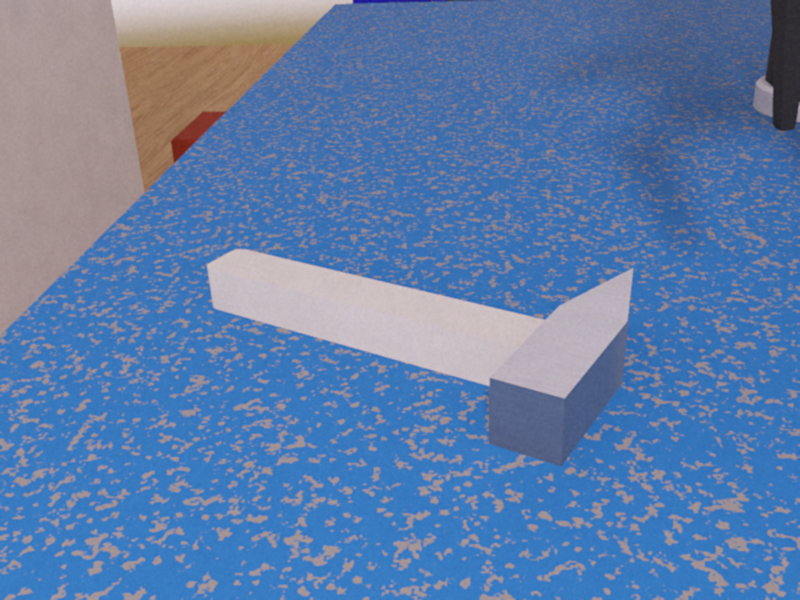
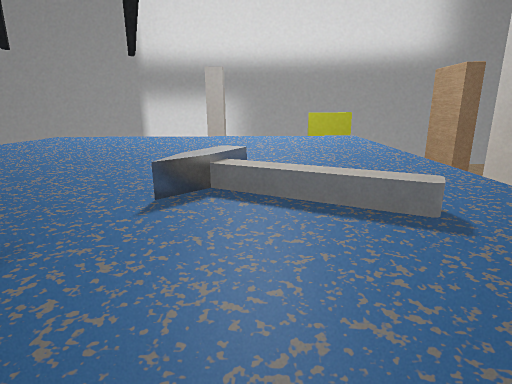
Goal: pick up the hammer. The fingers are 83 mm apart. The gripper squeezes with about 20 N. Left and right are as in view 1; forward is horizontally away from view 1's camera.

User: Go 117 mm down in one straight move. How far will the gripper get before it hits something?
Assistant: About 109 mm
